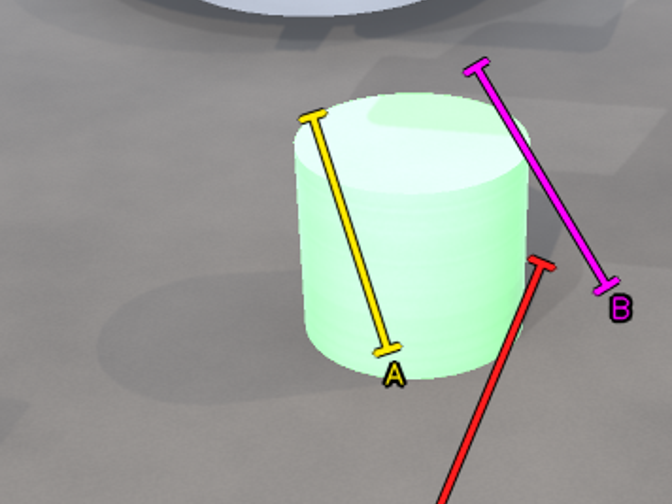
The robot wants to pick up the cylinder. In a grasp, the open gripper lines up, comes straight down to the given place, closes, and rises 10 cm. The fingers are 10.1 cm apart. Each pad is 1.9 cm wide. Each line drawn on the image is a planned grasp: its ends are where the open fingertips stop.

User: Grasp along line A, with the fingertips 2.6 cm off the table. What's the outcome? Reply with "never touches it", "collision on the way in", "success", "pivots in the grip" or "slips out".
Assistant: success
